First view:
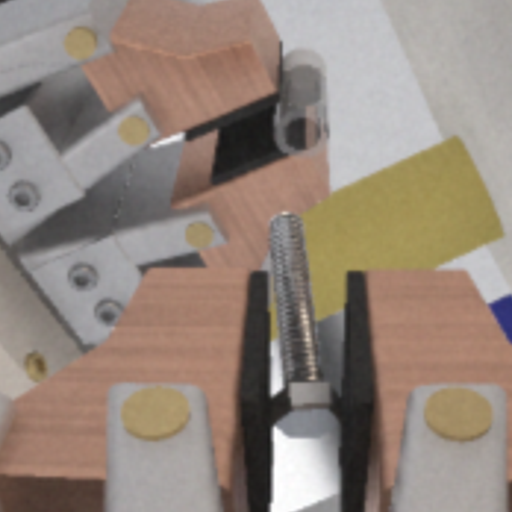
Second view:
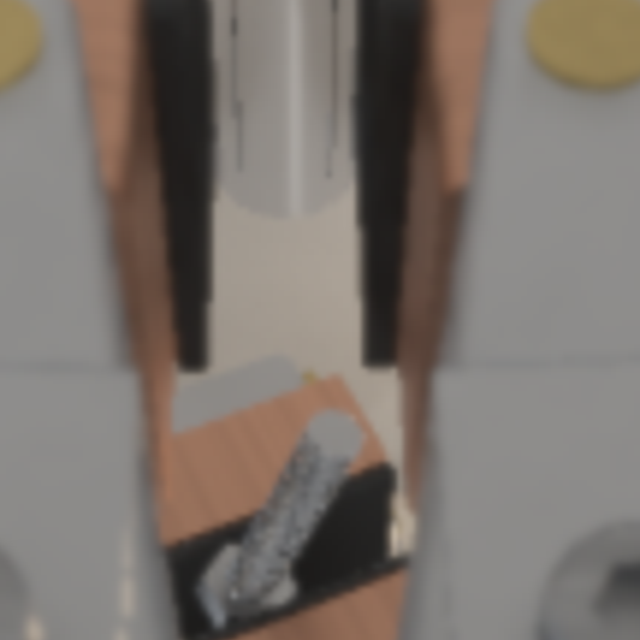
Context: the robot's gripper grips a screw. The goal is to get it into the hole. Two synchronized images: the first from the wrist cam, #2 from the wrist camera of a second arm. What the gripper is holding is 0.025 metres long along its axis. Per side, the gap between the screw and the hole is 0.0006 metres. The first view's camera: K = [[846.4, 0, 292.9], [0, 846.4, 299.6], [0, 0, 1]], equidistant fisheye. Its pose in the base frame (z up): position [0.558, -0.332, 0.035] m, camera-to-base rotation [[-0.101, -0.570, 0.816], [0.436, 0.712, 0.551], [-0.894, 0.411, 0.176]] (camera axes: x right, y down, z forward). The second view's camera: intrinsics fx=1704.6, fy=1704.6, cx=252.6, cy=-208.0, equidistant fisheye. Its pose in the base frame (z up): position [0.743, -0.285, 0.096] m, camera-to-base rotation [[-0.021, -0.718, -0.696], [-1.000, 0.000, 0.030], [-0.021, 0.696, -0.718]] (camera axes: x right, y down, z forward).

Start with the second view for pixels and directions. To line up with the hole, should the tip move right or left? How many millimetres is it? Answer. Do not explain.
Left, 3 mm

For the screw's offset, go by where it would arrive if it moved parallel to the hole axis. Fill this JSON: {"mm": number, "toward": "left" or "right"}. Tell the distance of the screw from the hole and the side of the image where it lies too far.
{"mm": 3, "toward": "right"}

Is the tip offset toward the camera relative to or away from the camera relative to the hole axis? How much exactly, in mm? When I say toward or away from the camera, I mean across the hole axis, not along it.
0 mm

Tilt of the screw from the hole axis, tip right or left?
Right

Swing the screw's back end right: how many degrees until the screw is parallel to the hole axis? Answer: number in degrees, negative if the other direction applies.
16

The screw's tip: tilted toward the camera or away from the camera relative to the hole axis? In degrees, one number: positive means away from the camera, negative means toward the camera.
1

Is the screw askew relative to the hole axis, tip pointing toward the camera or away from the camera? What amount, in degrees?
Away, 1 deg
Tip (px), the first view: (285, 223)
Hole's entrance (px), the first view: (301, 134)
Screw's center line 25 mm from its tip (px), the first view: (307, 423)
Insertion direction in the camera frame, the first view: [0.01, -0.62, 0.79]
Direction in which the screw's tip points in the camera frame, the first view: [-0.08, -0.79, 0.60]
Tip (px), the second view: (336, 432)
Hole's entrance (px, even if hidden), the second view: (285, 163)
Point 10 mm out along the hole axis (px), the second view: (285, 274)
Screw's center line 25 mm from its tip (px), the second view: (241, 597)
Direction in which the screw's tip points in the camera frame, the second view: [0.25, -0.78, -0.57]
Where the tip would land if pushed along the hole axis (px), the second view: (345, 167)
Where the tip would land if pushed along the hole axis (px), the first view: (290, 115)

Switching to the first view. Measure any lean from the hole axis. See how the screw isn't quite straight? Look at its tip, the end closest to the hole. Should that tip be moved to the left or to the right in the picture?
Right

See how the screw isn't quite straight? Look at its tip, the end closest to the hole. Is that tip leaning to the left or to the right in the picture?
Left
